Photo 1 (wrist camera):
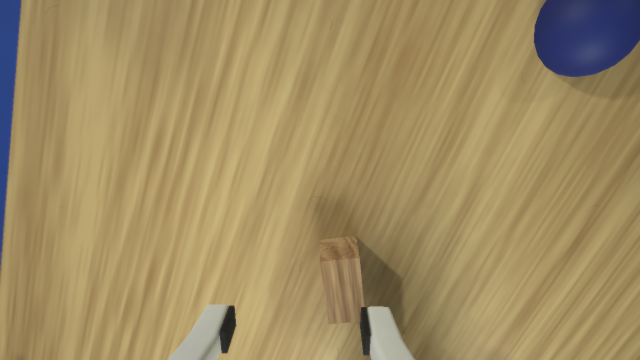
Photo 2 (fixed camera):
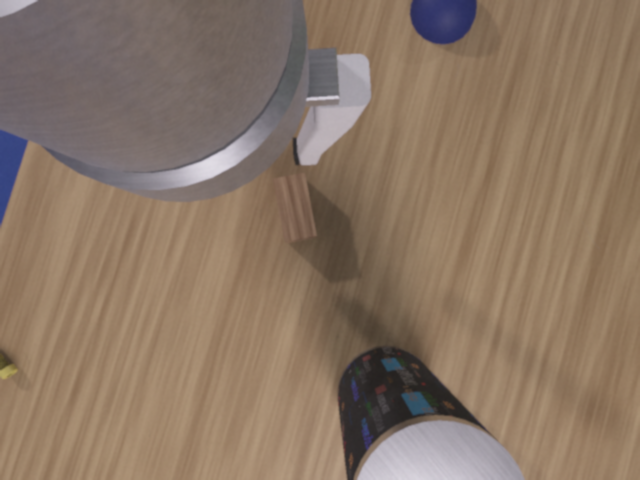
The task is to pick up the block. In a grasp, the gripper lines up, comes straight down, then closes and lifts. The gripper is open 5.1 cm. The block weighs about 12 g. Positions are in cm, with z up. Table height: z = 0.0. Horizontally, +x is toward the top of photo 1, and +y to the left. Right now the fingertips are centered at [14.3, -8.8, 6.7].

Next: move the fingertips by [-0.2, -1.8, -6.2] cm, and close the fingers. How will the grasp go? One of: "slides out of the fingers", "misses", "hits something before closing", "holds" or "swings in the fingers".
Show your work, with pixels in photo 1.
Open fingertips: [291, 243] and [381, 244]
Their height above the table: 0.5 cm
Way in: clear.
The fingers overlap it by 1.8 cm from their tips.
Width at the pads: 2.1 cm
Once gripped, the pads press on it about 5° from head-on.
Weight: about 12 g
Center of mass: [342, 279], 1.9 cm horizontally from the middle of where it's gripped
The pads can hold that.
Answer: holds

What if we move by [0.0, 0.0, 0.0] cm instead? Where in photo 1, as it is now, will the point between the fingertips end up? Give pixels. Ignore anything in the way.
[298, 315]

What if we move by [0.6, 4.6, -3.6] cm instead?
[210, 255]

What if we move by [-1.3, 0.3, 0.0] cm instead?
[290, 340]

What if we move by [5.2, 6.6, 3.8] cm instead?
[36, 251]

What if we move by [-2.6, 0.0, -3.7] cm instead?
[303, 307]

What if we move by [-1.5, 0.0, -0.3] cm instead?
[299, 339]
